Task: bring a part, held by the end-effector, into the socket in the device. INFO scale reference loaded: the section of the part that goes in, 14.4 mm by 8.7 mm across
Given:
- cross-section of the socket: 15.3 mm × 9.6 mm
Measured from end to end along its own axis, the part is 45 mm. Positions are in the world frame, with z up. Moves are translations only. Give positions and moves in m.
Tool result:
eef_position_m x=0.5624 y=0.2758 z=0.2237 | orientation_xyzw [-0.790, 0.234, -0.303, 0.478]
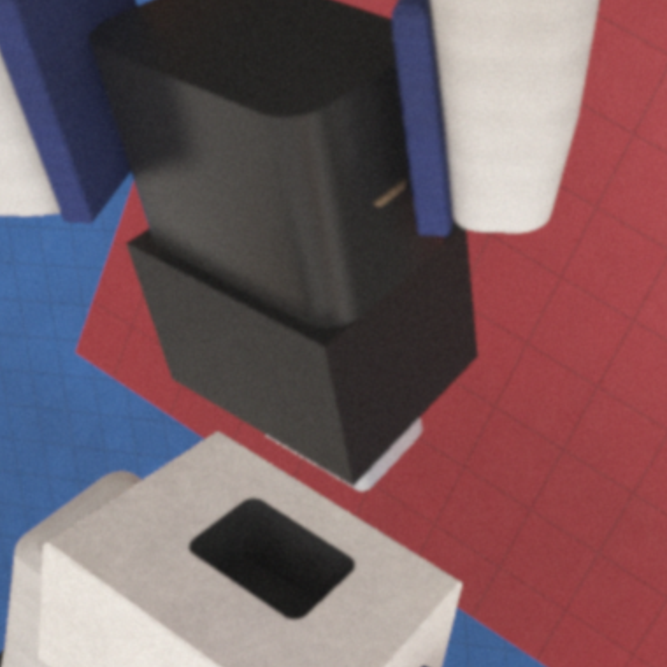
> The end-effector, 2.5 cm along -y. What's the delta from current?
x=0.0000 y=-0.0250 z=0.0000
